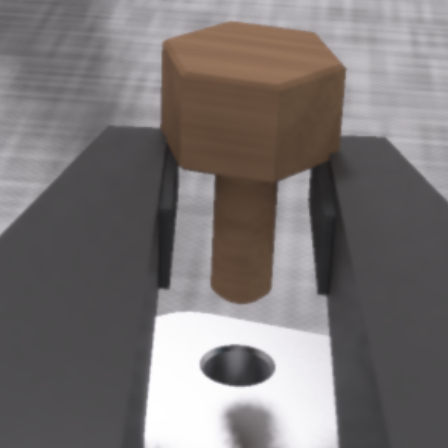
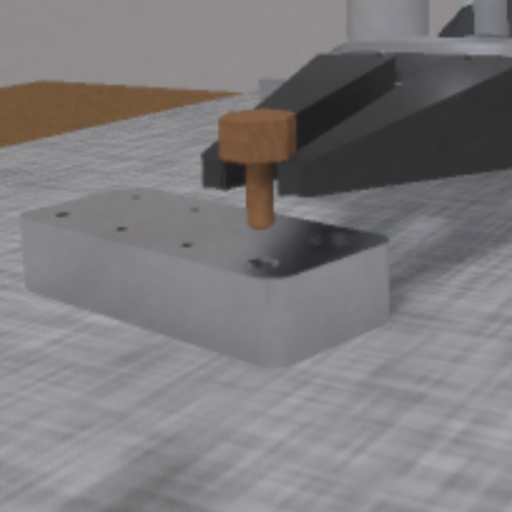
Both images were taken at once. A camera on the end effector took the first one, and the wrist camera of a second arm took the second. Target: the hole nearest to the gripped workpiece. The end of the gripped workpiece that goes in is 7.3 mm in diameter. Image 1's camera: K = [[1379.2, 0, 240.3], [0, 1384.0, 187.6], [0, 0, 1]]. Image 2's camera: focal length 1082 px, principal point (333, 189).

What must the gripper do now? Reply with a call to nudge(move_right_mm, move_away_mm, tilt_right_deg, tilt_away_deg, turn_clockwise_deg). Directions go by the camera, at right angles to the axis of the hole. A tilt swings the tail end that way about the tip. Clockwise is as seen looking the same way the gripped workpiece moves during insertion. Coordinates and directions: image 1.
nudge(0.1, 0.0, 0, 0, 0)
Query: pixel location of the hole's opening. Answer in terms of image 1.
(237, 365)
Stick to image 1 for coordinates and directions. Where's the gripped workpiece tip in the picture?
(240, 293)
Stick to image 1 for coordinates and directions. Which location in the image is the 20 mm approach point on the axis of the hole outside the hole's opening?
(245, 219)
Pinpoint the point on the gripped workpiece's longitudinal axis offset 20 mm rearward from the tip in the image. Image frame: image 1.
(248, 139)
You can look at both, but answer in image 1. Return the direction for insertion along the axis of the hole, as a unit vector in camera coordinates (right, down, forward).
[-0.05, 0.90, 0.44]
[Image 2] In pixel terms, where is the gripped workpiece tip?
(260, 227)
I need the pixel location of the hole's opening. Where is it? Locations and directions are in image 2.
(262, 263)
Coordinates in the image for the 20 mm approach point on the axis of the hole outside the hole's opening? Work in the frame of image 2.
(259, 191)
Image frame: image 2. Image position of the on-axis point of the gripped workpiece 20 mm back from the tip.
(258, 153)
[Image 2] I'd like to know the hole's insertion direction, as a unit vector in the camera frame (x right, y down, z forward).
[0.02, 0.97, 0.22]
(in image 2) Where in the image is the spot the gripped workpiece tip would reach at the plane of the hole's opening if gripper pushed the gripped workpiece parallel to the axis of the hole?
(262, 263)
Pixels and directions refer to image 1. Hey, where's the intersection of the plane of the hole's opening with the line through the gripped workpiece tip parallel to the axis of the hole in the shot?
(236, 365)
